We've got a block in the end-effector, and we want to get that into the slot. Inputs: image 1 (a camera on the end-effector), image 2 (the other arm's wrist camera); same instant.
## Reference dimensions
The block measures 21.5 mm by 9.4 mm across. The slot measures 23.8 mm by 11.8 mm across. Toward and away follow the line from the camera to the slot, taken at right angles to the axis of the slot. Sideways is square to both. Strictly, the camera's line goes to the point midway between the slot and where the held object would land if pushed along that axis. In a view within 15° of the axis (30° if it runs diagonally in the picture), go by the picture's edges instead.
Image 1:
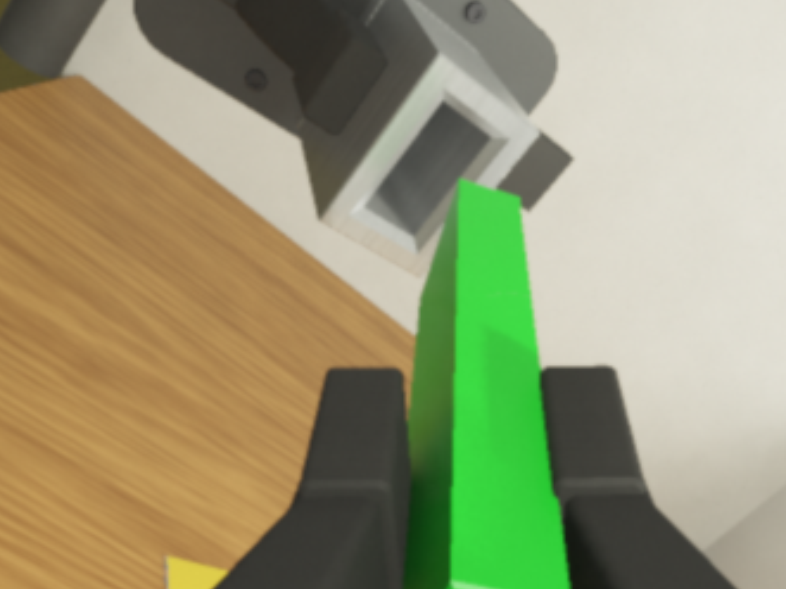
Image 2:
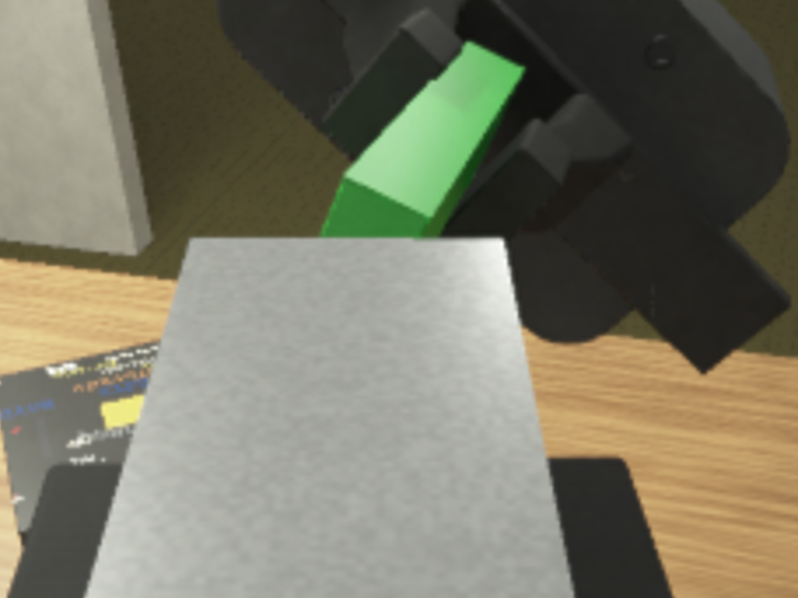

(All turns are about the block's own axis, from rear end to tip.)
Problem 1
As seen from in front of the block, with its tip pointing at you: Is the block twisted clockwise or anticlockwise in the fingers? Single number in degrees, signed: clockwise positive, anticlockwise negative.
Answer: -19
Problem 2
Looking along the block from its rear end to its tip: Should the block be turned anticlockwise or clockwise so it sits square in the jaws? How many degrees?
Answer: Anticlockwise, 19°
